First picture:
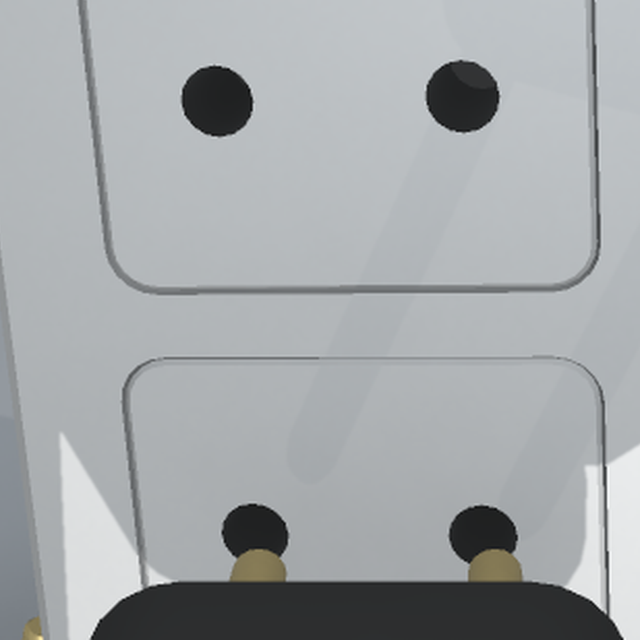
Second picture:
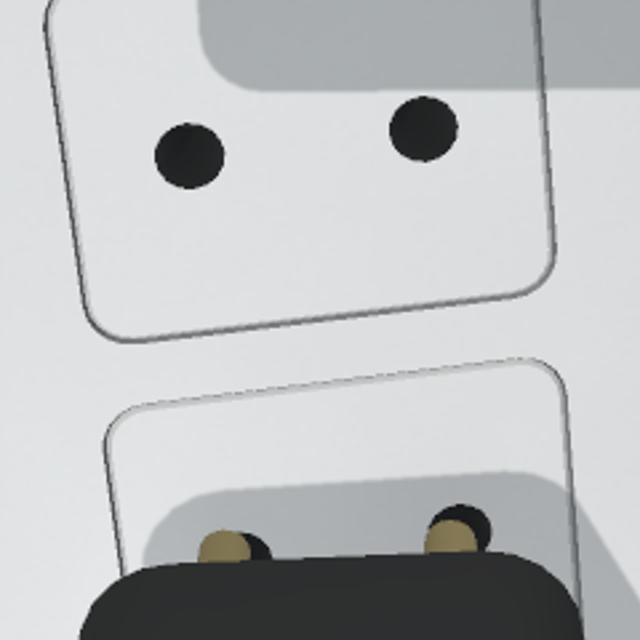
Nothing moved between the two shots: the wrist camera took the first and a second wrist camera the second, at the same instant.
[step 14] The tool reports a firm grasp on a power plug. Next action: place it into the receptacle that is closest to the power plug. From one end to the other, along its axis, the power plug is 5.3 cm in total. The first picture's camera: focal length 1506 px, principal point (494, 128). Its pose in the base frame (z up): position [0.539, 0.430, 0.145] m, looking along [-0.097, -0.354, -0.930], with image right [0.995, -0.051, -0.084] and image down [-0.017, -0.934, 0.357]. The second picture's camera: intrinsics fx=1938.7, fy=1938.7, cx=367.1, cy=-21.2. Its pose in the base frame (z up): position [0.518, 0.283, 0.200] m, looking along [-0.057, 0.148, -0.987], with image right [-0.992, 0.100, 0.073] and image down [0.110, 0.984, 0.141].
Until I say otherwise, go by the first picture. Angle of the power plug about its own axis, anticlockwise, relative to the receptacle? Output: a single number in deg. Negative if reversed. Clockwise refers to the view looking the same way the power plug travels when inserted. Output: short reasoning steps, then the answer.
Across its tip, its midline runs from (234, 570) to (520, 570)
Matched to the receptacle, that would run from (235, 575) to (520, 564)
So it's rolled about 2° clockwise
Answer: -2
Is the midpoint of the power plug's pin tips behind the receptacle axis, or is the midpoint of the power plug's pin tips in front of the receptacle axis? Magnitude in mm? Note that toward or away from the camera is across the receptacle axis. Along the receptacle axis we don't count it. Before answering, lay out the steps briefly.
The first picture: tip at (377, 570), receptacle at (368, 535)
The second picture: tip at (337, 545), receptacle at (349, 547)
Let g be the gap along the axis, d the offset away from the first picture's camera, and s the offset to the right in the first picture
s ≈ 1.6 mm
In the first picture it looks 2.3 mm out along the axis: 0.52 g + 0.86 d - 0.01 s = 2.3
In the second picture it looks -0.4 mm out along the axis: 0.52 g - 0.8 d - 0.31 s = -0.4
Solving: g = 2.2 mm, d = 1.3 mm
Answer: 1.3 mm behind
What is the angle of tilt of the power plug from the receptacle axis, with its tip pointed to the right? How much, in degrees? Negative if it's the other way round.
-5
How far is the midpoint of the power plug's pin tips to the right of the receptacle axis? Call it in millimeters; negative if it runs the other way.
1.6
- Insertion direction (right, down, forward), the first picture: [0.09, -0.25, 0.97]
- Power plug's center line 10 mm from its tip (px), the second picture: (334, 613)
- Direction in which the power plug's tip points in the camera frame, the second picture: [0.01, -0.26, 0.97]
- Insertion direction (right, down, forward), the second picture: [-0.08, -0.25, 0.96]
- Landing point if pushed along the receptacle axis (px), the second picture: (335, 530)
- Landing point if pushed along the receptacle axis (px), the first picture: (382, 555)
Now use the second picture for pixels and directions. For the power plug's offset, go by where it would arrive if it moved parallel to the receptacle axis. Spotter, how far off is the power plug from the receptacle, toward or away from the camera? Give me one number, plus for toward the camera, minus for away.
+1.8 mm
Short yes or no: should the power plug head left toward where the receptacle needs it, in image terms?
No
